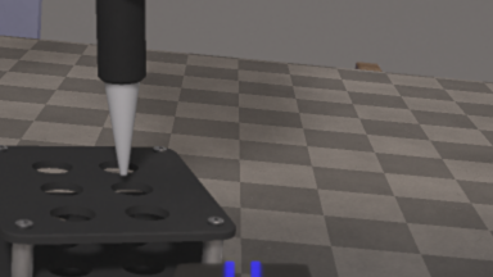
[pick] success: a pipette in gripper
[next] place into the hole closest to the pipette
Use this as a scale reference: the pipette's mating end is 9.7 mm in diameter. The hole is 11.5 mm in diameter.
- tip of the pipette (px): (123, 173)

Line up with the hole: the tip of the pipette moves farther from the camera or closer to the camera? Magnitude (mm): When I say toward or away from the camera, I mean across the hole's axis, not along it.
closer, 2.4 mm

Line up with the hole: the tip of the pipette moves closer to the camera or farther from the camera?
closer
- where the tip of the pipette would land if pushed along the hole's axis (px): (122, 185)
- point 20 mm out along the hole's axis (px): (137, 117)
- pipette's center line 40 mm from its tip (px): (121, 31)

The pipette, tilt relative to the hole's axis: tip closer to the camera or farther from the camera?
farther

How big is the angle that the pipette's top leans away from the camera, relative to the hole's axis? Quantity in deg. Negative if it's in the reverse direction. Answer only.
-4
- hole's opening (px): (132, 188)
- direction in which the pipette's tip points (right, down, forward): [-0.02, 0.94, 0.34]
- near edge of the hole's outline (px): (131, 195)

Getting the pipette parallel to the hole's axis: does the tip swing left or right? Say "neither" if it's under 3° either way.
left

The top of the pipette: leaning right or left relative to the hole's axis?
left
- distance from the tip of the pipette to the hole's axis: 3.5 mm
